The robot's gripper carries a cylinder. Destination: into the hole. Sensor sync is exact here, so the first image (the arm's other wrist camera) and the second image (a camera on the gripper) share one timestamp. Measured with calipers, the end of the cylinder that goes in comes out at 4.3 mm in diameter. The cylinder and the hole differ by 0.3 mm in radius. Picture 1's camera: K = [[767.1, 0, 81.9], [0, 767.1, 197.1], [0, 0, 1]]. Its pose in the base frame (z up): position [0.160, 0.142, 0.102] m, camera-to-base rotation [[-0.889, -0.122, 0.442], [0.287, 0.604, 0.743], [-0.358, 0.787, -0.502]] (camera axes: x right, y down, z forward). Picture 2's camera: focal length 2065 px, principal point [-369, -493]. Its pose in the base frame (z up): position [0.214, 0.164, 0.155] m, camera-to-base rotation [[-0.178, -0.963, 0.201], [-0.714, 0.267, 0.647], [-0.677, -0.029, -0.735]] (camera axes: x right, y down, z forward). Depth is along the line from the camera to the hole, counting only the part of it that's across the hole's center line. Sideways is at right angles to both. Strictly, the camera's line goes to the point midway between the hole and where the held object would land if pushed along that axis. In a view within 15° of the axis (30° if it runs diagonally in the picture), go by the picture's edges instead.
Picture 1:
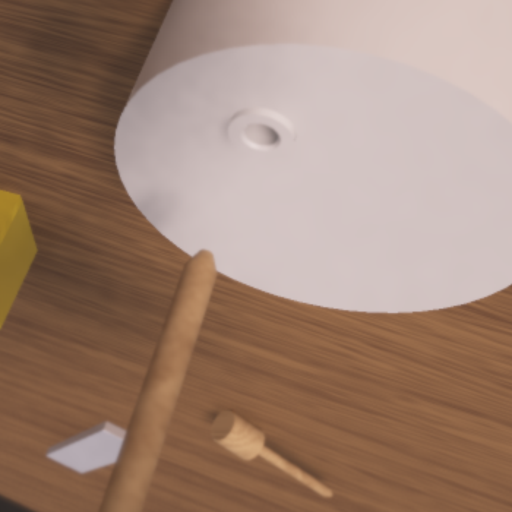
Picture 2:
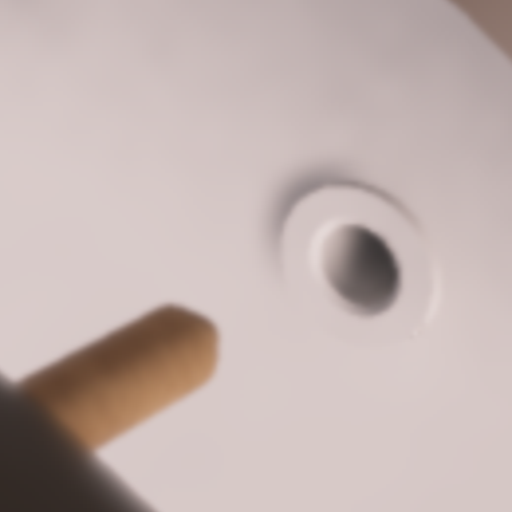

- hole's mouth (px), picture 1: [260, 137]
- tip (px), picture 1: [206, 253]
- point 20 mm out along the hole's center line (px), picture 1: [223, 251]
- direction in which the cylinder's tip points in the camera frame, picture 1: [0.36, -0.79, 0.50]
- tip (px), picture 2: [203, 333]
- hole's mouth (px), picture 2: [354, 267]
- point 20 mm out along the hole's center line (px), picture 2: [199, 356]
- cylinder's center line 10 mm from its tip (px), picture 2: [107, 387]
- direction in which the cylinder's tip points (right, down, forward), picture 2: [0.68, 0.03, 0.74]
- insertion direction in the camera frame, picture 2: [0.68, 0.03, 0.74]
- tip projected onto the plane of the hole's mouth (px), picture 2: [372, 238]
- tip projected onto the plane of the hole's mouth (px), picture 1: [247, 129]
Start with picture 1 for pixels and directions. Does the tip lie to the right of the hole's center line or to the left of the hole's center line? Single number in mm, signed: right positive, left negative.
-2.0
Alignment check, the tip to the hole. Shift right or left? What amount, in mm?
right, 2.0 mm
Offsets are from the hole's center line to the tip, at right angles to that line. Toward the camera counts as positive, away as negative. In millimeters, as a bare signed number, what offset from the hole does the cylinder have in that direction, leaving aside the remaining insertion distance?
0.9
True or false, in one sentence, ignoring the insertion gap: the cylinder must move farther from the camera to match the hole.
True, it must move farther from the camera.
